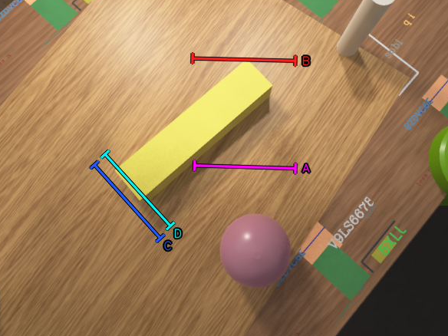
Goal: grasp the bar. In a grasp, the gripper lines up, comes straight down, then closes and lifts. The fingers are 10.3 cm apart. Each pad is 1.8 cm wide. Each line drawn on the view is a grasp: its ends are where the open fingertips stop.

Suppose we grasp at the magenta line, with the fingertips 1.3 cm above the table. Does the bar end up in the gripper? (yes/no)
no
